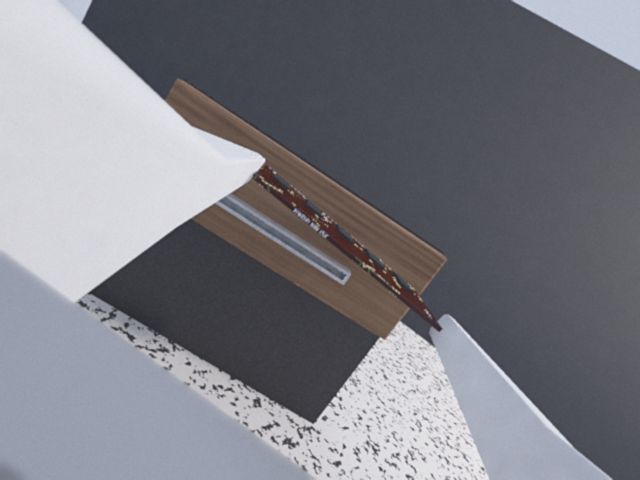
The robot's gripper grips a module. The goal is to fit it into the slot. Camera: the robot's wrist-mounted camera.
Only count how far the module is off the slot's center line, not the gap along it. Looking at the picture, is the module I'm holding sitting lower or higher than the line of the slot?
higher

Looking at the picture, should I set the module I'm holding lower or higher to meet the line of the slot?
lower

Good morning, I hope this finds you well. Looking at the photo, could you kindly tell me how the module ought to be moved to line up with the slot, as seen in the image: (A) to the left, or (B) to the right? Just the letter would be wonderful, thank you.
A

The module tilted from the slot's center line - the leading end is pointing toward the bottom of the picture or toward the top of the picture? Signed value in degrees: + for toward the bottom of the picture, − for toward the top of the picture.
0

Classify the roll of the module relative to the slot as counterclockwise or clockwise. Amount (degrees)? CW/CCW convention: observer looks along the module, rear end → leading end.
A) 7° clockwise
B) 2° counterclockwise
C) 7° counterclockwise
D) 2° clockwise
A

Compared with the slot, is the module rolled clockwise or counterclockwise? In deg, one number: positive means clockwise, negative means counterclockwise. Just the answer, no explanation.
7

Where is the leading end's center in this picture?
(340, 229)

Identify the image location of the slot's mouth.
(269, 230)

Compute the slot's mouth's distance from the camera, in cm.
17.6 cm

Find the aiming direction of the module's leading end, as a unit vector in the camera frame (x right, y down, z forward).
[-0.04, -0.24, 0.97]

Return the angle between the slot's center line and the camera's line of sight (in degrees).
15

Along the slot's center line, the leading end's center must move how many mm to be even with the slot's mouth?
Hard to tell when looking along the axis: about 2 to 21 mm. A look from the side would settle it.
